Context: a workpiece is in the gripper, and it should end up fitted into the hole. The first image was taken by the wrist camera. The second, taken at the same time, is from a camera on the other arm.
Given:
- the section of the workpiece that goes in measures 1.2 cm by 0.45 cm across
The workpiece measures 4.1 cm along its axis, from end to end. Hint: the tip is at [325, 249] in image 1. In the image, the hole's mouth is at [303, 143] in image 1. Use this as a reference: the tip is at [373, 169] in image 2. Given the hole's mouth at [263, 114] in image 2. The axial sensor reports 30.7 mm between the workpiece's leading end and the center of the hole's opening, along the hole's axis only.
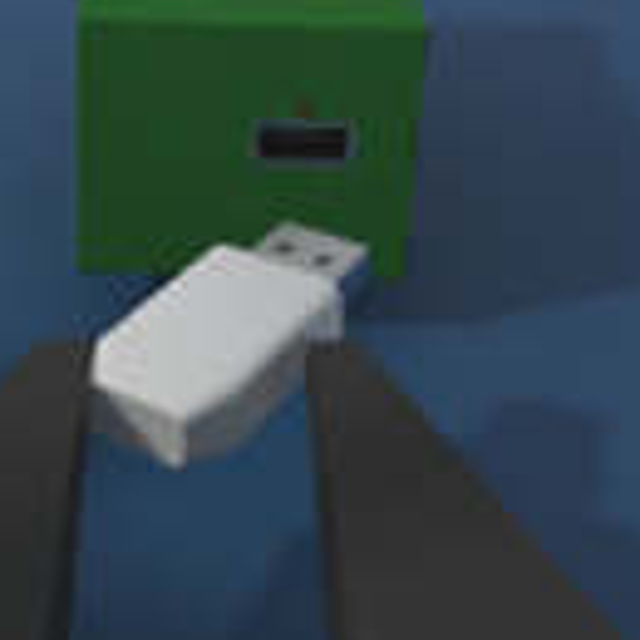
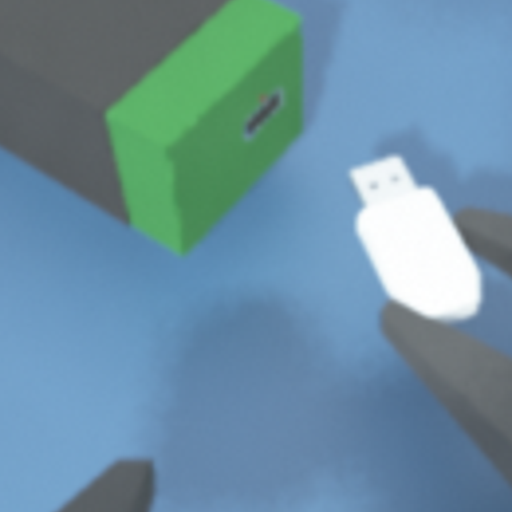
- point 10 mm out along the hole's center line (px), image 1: [307, 176]
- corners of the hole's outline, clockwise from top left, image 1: [259, 126], [349, 128], [346, 161], [257, 159]
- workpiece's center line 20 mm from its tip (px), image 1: [240, 327]
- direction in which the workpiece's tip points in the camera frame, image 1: [0.55, -0.32, 0.77]
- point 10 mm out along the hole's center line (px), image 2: [297, 132]
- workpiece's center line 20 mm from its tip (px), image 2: [409, 237]
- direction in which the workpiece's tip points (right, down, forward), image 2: [-0.38, -0.78, 0.50]
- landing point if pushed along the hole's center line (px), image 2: [265, 110]
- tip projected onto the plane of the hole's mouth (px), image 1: [309, 140]
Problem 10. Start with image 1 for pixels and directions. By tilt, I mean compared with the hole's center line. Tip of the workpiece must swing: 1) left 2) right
1
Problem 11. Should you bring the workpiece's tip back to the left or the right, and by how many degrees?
The left, 32.8°
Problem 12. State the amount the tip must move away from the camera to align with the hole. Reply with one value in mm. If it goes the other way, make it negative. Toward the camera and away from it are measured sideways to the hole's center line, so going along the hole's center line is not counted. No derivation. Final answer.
0.4
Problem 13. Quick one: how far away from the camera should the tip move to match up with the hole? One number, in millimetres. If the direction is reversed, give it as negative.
0.4
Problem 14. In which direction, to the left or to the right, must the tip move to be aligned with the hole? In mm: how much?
1.0 mm left
